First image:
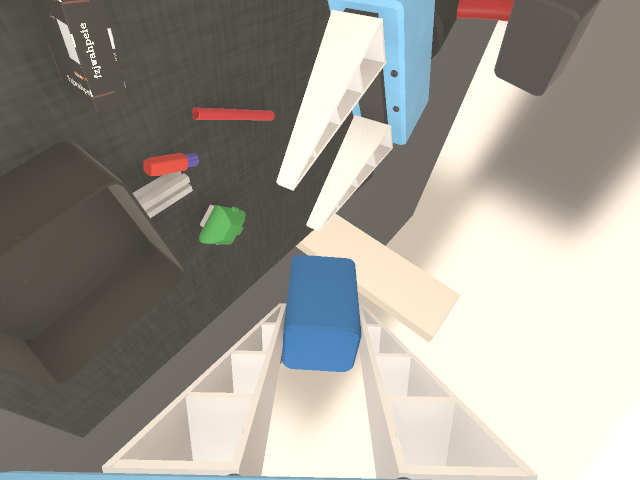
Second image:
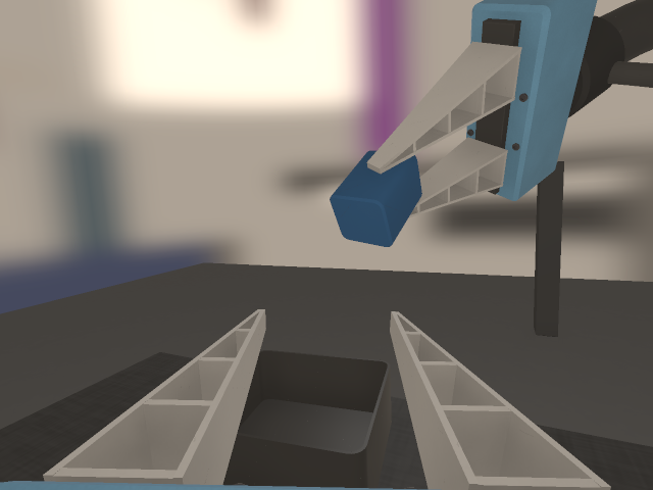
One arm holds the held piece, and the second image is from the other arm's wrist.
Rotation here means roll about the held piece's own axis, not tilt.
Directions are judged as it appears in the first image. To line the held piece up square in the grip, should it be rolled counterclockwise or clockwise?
counterclockwise
